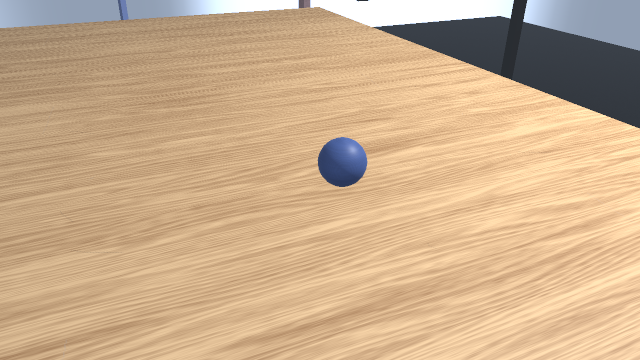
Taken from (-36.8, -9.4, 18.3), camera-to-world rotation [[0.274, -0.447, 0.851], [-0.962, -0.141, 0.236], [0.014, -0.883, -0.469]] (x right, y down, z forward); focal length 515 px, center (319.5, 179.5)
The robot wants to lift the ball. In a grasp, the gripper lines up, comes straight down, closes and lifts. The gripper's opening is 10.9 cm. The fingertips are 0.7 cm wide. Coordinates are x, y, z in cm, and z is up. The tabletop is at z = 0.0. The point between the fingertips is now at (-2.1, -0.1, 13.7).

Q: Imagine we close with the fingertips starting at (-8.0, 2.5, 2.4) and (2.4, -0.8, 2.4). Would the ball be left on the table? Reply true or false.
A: true
